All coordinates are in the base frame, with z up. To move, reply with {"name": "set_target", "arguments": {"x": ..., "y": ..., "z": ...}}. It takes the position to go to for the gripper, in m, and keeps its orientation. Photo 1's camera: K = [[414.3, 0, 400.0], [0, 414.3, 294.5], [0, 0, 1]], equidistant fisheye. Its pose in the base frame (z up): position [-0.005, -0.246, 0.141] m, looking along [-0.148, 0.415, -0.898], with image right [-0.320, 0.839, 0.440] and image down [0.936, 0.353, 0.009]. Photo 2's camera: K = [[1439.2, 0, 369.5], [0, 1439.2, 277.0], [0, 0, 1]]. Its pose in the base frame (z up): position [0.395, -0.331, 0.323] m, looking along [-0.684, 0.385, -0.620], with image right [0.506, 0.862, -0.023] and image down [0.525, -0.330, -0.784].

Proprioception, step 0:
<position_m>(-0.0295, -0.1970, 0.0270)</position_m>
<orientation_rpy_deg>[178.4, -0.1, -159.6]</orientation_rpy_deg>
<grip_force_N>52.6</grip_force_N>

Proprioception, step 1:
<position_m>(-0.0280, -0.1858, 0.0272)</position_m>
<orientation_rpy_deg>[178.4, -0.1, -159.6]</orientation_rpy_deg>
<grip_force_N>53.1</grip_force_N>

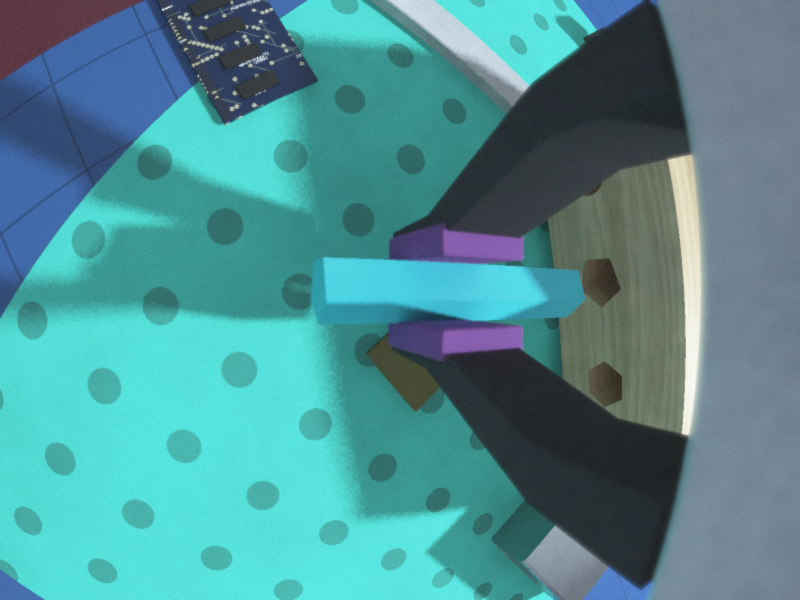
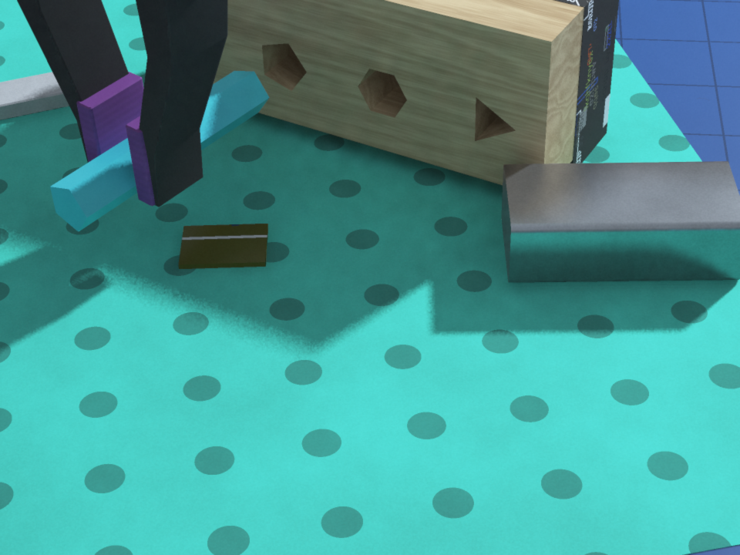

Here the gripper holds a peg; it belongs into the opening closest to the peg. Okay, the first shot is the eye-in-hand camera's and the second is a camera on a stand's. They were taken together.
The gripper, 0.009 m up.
{"name": "set_target", "arguments": {"x": -0.0280, "y": -0.1858, "z": 0.0362}}
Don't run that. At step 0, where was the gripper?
(-0.0295, -0.1970, 0.0270)
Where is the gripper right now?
(-0.0280, -0.1858, 0.0272)
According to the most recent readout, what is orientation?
[178.4, -0.1, -159.6]
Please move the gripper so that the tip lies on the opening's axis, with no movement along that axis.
{"name": "set_target", "arguments": {"x": -0.0288, "y": -0.1862, "z": 0.0255}}
